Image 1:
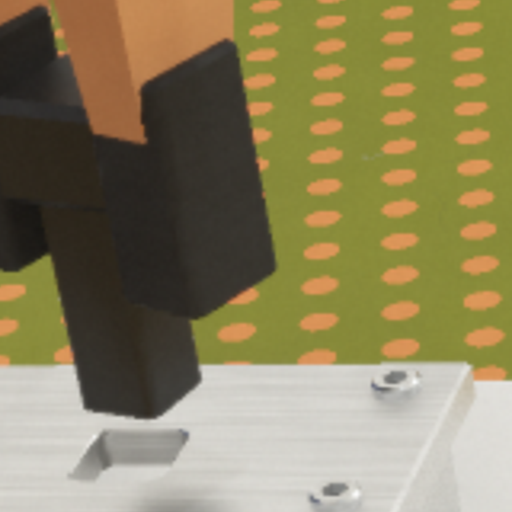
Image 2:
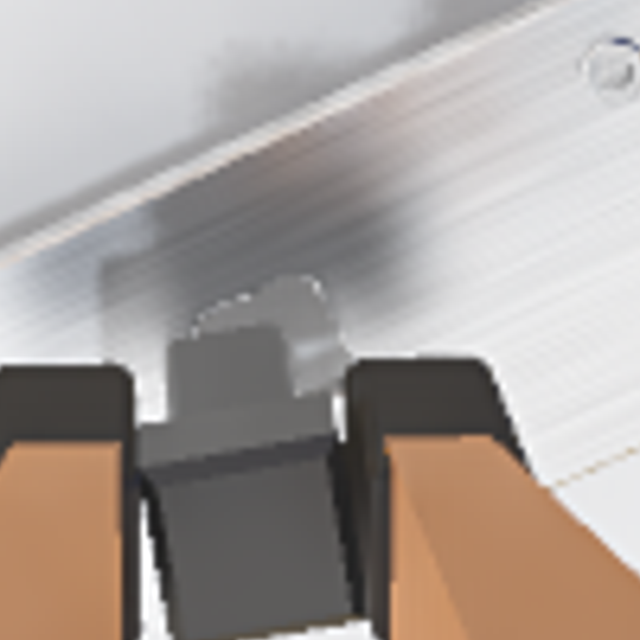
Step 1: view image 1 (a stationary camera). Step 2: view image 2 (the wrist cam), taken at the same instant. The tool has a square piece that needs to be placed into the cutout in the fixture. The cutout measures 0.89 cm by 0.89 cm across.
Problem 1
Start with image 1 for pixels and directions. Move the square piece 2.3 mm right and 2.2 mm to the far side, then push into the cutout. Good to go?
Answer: Not yet. That move goes the wrong way. Twist the square piece 15° counterclockwise, as seen from its rear end. Move the square piece 2.3 mm left and 2.2 mm to the far side. Then push it straight in.

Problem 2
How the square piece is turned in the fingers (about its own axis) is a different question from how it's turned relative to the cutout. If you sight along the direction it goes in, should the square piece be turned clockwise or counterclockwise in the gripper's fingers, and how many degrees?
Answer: Clockwise, 9 degrees

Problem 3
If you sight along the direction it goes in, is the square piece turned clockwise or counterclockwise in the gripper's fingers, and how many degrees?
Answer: Counterclockwise, 9 degrees

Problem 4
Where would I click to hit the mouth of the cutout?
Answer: (129, 454)

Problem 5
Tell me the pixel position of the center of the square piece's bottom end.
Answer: (143, 393)

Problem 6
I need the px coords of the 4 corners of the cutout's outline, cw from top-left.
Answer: (99, 429), (192, 429), (160, 480), (65, 479)

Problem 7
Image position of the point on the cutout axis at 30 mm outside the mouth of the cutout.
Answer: (63, 145)

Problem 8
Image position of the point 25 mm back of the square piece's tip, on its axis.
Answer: (88, 131)

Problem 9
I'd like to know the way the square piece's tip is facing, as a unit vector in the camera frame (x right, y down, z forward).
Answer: [0.11, 0.88, 0.47]

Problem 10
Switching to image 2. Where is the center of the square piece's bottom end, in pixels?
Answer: (233, 390)

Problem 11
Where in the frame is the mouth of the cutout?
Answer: (275, 354)

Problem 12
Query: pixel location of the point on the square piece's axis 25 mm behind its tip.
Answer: (251, 522)

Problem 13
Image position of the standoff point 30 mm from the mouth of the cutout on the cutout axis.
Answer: (304, 506)

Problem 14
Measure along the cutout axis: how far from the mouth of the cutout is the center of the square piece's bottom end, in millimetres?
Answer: 6.7 mm

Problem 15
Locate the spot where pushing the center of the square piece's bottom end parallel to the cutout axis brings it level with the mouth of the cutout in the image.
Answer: (228, 359)

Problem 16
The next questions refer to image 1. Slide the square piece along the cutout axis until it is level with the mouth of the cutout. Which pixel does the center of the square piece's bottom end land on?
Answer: (156, 460)

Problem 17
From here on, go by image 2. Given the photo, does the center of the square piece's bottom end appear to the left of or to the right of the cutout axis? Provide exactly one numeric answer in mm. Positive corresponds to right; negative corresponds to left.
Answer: -3.1

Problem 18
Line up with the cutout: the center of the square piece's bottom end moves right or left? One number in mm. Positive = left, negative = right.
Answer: -3.1
